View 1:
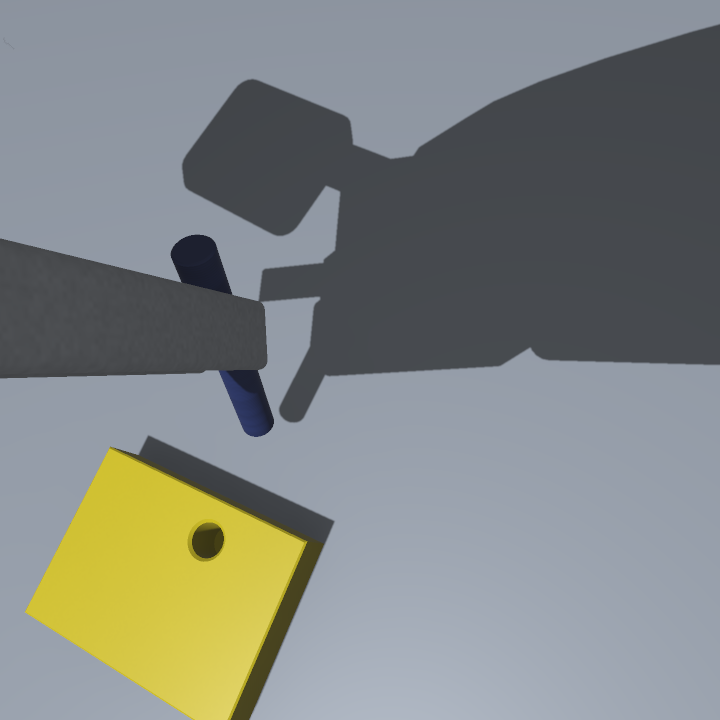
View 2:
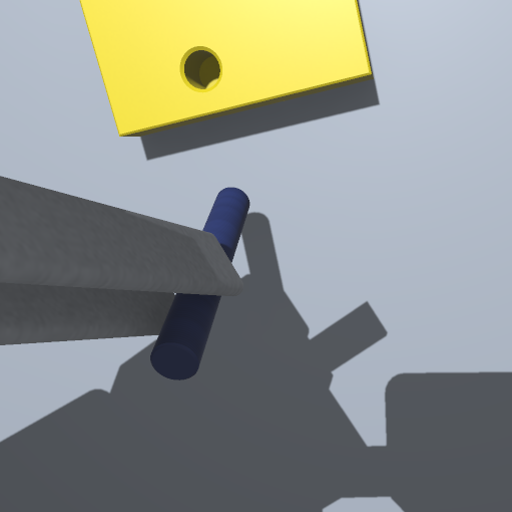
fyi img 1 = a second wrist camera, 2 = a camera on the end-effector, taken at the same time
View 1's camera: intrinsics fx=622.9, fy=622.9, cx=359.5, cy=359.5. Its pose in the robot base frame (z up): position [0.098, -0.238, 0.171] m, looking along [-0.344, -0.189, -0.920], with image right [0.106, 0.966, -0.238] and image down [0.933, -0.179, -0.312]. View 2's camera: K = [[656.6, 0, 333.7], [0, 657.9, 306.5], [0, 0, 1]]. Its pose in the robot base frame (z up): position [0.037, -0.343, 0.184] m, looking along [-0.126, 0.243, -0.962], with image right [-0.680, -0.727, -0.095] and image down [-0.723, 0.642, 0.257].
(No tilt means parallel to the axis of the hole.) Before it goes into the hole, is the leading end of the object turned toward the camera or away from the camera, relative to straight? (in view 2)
away
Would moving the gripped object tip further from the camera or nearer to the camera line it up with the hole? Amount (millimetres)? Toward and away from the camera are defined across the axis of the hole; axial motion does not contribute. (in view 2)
6 mm further
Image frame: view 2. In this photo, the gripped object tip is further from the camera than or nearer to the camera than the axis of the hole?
nearer
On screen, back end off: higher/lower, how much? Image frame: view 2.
Lower, 20°
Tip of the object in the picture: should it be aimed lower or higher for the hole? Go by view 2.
lower
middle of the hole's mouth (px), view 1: [206, 540]
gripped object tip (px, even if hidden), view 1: [258, 423]
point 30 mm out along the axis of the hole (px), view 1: [142, 533]
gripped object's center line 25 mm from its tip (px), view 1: [238, 370]
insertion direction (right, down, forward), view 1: [0.24, 0.31, 0.92]
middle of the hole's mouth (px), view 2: [201, 69]
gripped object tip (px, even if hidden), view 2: [233, 201]
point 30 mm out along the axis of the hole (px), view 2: [158, 56]
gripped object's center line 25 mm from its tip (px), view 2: [215, 251]
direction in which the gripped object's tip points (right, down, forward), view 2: [0.04, -0.58, 0.82]
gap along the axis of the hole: 2 mm
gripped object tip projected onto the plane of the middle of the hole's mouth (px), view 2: [234, 201]
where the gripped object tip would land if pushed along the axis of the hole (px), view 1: [260, 424]
